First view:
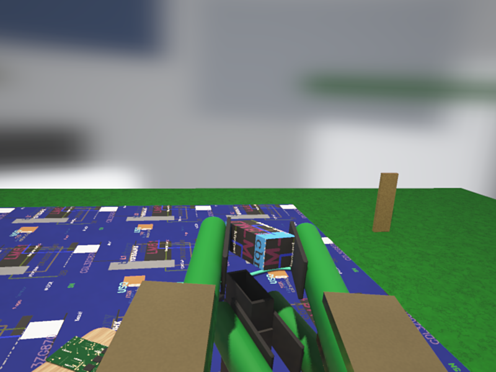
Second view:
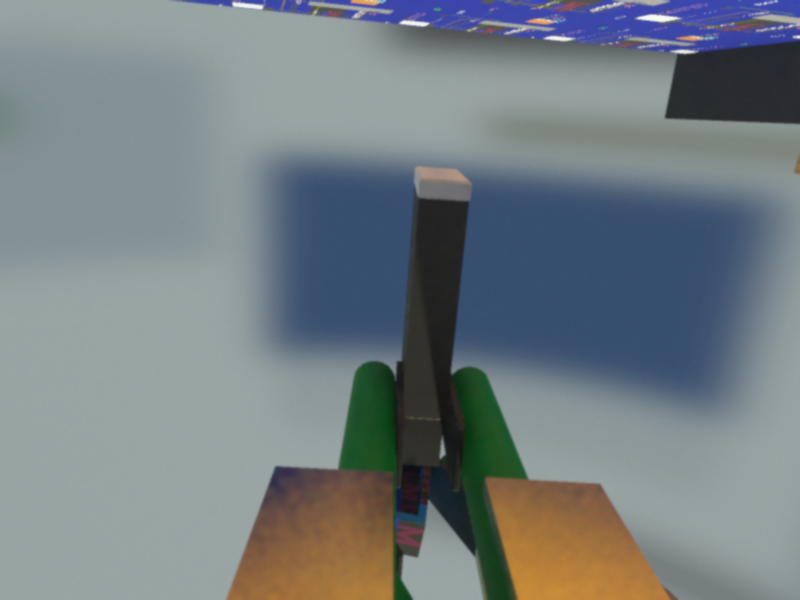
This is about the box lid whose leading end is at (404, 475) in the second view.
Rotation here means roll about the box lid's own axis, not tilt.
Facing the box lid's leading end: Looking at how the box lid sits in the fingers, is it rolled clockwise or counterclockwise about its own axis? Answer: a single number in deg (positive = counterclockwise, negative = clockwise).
-30.8
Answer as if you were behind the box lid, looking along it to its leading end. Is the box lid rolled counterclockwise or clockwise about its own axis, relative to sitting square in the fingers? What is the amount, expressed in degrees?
30.8 degrees counterclockwise
